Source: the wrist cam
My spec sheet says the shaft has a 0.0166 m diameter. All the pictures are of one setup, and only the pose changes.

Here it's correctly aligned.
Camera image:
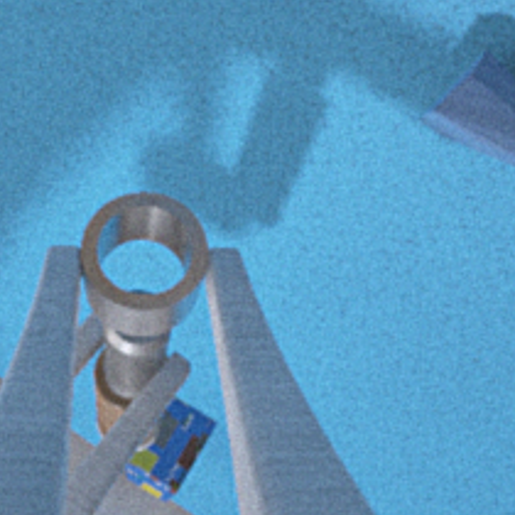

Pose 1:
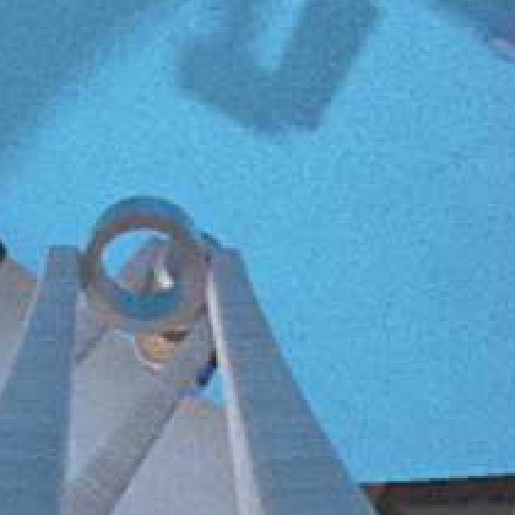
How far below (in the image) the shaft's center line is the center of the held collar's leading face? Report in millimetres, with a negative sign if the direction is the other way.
0
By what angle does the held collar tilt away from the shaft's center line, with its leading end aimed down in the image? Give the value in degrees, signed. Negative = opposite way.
-29
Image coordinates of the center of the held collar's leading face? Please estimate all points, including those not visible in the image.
[144, 252]
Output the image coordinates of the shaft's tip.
[192, 263]

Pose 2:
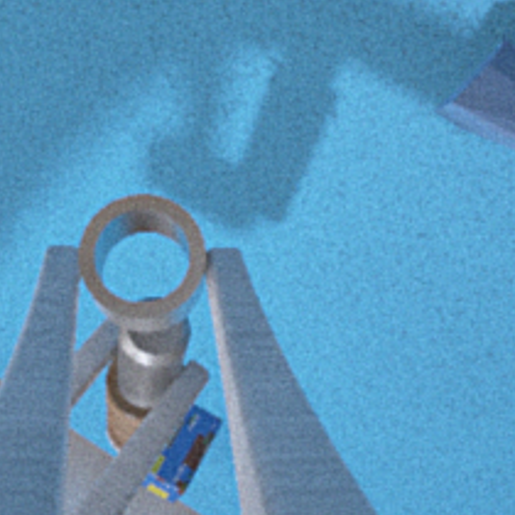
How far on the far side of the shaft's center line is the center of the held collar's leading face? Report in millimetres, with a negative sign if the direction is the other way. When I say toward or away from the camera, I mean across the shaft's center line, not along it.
6
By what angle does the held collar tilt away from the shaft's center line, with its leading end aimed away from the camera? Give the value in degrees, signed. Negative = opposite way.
8
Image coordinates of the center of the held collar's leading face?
[146, 274]
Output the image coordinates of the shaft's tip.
[155, 328]

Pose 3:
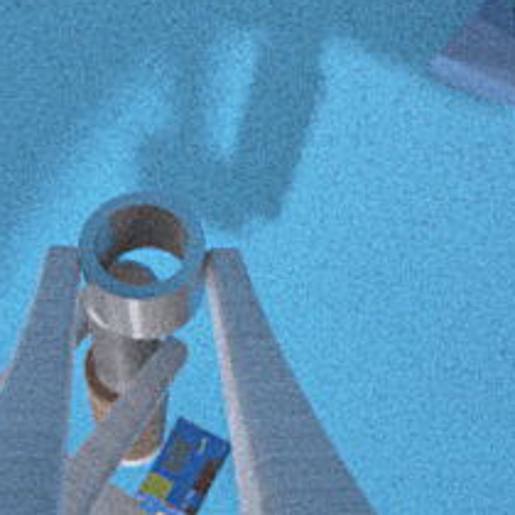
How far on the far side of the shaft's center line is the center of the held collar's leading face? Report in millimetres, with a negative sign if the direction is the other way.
0
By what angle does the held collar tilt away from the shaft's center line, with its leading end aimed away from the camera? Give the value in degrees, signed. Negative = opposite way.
-6
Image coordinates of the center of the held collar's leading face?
[146, 286]
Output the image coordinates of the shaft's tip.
[123, 290]

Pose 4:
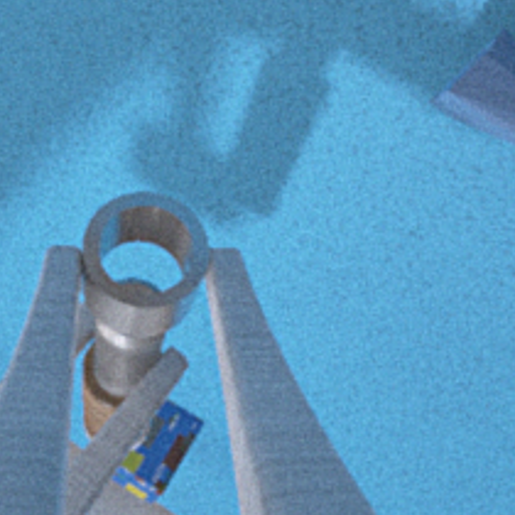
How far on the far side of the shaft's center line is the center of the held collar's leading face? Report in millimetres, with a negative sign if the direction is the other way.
3
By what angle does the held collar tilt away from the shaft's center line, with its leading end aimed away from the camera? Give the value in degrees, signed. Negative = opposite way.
-2
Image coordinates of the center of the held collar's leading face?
[139, 281]
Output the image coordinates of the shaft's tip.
[133, 310]
